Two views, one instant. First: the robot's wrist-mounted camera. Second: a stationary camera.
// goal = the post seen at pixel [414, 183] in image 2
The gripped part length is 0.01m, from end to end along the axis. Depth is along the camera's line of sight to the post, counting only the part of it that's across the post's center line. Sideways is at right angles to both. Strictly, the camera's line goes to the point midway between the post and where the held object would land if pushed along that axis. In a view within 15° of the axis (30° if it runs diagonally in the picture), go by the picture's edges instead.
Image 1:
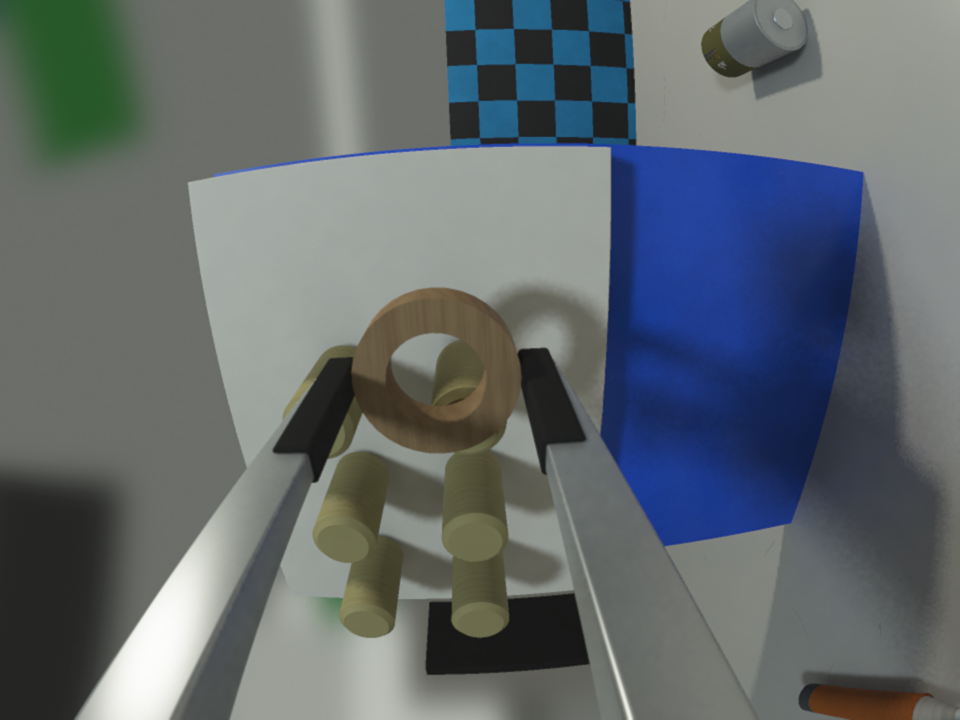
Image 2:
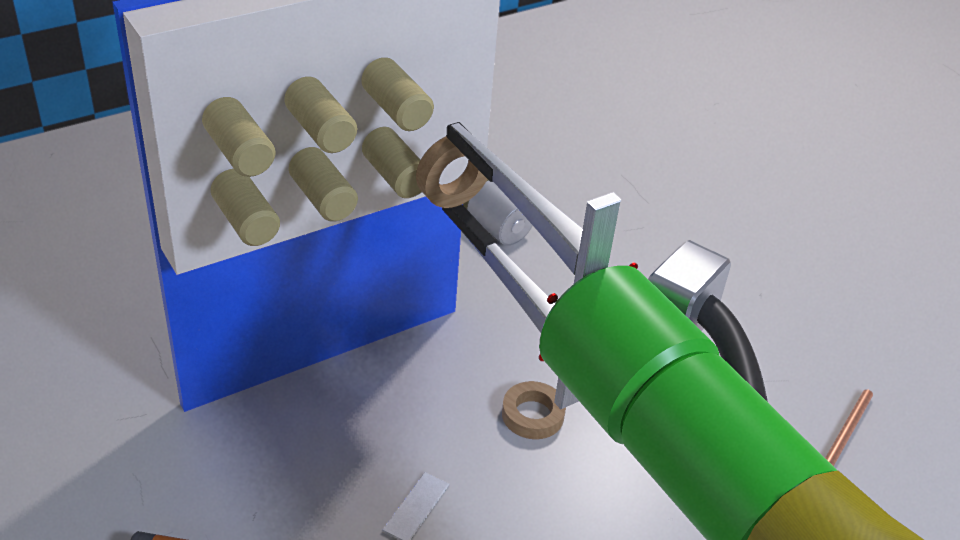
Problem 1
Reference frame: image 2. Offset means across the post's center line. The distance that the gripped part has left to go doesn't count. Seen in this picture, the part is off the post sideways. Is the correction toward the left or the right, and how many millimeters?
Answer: Toward the left, 18 mm
